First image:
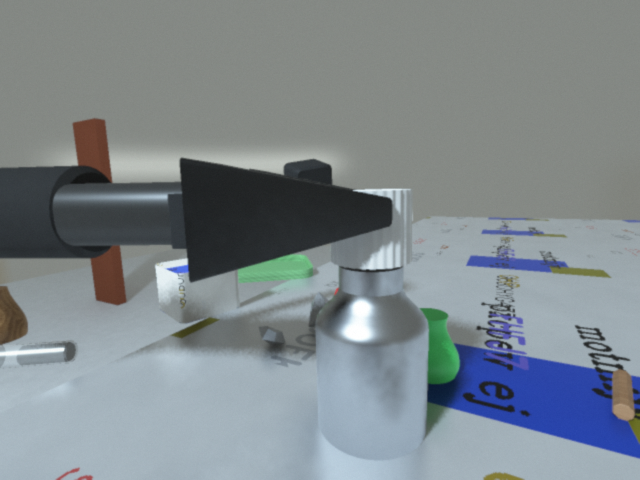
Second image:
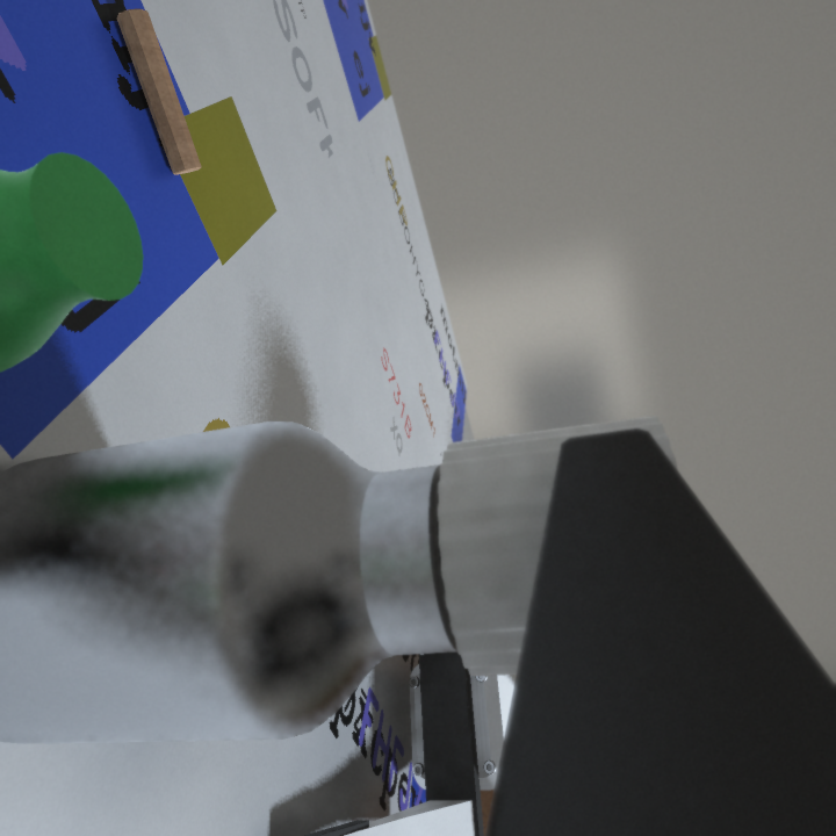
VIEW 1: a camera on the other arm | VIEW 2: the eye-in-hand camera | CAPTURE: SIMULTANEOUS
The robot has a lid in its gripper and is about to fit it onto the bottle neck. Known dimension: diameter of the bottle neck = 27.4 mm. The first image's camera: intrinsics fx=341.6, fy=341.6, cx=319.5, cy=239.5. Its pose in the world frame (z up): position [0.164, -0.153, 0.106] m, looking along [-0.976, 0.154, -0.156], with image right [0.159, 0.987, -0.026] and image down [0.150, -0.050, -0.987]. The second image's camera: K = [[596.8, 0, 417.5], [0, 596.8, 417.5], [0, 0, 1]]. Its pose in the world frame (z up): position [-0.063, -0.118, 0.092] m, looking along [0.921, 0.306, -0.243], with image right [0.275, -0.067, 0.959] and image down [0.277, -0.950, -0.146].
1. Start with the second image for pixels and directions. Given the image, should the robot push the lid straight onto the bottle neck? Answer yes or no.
Yes. It's lined up and straight, so slide it straight on.
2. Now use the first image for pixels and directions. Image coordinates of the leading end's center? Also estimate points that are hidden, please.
(370, 259)
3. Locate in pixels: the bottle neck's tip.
(370, 263)
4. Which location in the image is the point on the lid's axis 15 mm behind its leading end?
(370, 224)
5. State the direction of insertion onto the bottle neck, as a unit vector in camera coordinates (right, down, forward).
[0.03, 0.99, 0.16]
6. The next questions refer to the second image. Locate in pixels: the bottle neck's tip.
(456, 554)
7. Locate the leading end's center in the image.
(466, 553)
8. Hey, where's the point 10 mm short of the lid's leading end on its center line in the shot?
(533, 548)
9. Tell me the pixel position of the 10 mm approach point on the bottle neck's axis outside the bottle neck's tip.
(522, 547)
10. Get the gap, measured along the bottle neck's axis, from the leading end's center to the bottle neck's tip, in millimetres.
1.5
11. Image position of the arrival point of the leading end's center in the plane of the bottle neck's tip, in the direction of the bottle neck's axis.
(456, 554)
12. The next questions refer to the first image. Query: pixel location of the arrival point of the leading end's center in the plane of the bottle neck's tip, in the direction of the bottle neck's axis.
(370, 263)
